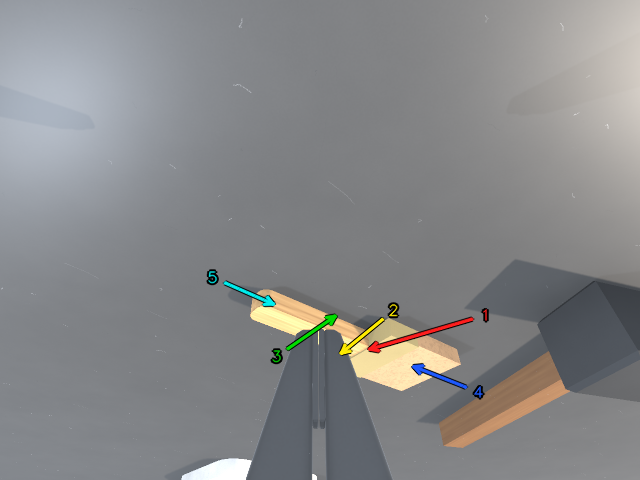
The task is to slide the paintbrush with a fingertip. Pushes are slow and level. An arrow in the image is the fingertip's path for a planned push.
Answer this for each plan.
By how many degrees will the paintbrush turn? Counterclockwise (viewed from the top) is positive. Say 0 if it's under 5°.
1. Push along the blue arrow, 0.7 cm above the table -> 0
